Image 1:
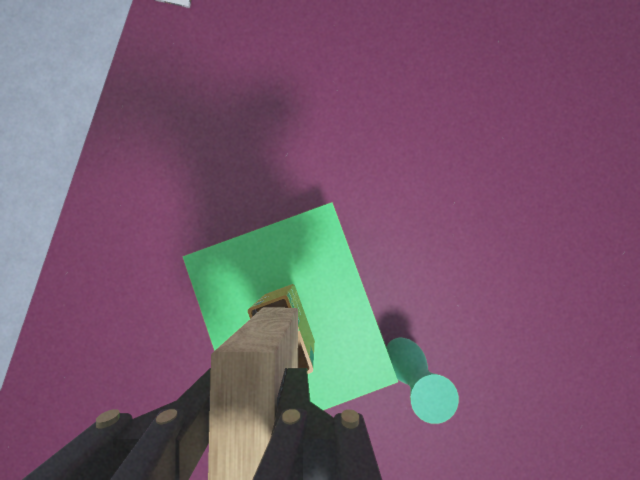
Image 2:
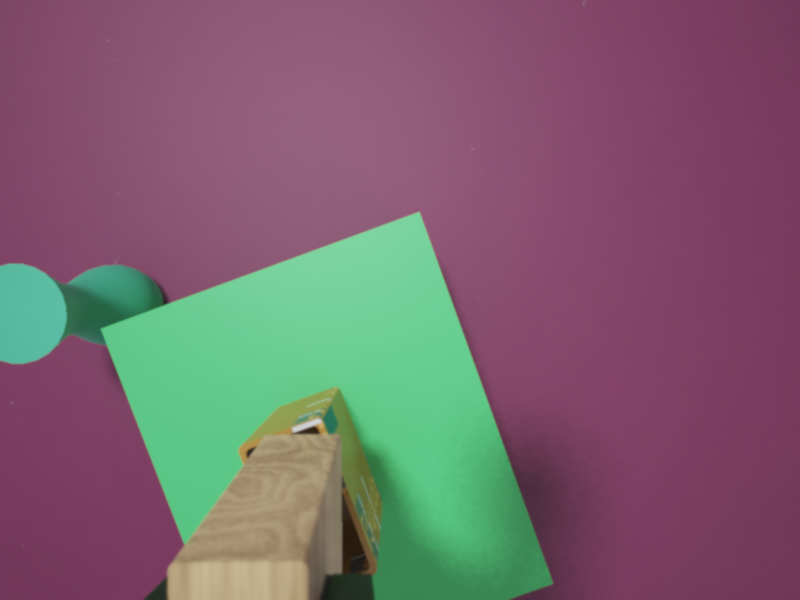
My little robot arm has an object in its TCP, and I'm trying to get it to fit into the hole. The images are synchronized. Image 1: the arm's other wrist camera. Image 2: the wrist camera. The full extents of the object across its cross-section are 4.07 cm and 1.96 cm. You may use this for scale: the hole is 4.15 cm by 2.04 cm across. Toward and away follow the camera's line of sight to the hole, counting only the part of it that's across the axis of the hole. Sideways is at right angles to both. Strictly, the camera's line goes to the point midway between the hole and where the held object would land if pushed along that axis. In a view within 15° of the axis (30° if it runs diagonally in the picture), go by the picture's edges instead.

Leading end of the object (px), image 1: [279, 346]
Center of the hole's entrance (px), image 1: [280, 340]
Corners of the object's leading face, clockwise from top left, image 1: [261, 307], [297, 307], [297, 386], [260, 385]
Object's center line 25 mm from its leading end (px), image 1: [267, 369]
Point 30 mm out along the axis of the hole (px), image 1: [268, 367]
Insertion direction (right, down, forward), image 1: [0.00, 0.04, 1.00]
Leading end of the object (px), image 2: [303, 512]
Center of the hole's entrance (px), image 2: [308, 510]
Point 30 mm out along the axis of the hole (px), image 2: [281, 577]
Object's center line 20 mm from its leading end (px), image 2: [288, 557]
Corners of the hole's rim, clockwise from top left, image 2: [244, 450], [316, 424], [371, 569], [299, 595]
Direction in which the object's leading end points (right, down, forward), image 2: [-0.03, -0.05, 1.00]
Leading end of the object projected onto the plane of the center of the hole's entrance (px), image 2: [306, 504]
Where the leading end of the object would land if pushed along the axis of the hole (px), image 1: [280, 342]
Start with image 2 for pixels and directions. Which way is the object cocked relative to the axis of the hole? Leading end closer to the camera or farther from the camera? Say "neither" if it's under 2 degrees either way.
neither
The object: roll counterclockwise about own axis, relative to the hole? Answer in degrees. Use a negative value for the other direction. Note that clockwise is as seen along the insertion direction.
-20
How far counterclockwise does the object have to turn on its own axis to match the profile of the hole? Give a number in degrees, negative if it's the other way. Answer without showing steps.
20
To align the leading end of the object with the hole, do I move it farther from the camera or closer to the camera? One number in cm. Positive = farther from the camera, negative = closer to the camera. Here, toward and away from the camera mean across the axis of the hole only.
0.1
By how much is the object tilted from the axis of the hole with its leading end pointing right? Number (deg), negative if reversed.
-2
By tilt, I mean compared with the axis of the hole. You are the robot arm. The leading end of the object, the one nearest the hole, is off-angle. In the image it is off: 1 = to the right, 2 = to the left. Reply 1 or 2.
2
